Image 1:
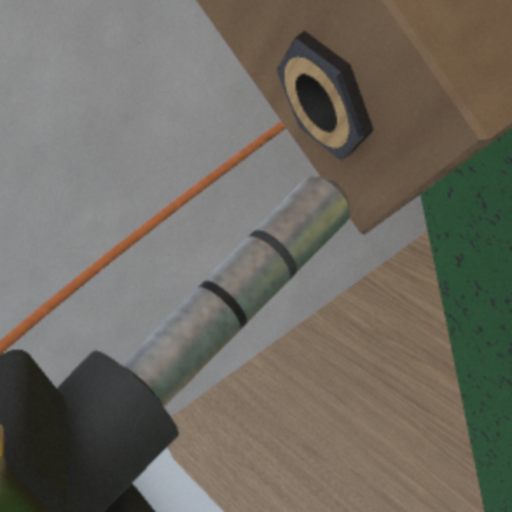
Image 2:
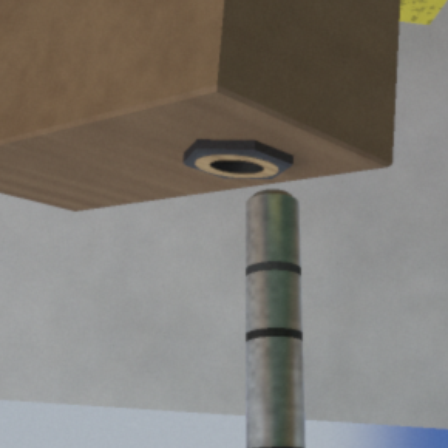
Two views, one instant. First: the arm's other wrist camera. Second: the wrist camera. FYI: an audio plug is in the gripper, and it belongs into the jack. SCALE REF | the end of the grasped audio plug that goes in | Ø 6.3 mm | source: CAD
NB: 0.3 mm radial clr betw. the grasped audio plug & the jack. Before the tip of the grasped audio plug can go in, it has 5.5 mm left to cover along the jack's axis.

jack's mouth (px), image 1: (316, 103)
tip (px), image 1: (332, 193)
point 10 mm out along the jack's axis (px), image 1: (241, 158)
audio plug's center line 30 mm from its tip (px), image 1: (134, 394)
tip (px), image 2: (272, 196)
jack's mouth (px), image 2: (237, 166)
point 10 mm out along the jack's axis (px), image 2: (230, 243)
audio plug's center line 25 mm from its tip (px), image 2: (275, 411)
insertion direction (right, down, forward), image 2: [0.06, -0.98, 0.17]
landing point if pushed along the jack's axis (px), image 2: (275, 151)
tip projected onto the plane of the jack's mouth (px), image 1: (374, 163)
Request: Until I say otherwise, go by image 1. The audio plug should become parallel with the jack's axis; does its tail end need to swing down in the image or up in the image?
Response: up
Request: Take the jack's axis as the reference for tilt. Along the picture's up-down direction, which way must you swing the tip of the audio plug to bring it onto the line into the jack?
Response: Downward
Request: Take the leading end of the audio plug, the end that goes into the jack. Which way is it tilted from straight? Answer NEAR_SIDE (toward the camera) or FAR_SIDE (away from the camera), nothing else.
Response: FAR_SIDE
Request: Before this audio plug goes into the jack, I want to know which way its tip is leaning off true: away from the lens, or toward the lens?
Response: Away from the lens
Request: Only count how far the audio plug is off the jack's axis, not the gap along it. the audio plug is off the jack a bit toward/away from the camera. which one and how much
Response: toward, 4.0 mm
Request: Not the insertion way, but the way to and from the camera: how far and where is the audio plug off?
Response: 4.0 mm too close to the camera
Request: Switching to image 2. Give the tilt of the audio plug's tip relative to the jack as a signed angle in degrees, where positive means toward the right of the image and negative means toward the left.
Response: -4°
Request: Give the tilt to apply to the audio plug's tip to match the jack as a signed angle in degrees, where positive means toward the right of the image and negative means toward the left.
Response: +4°
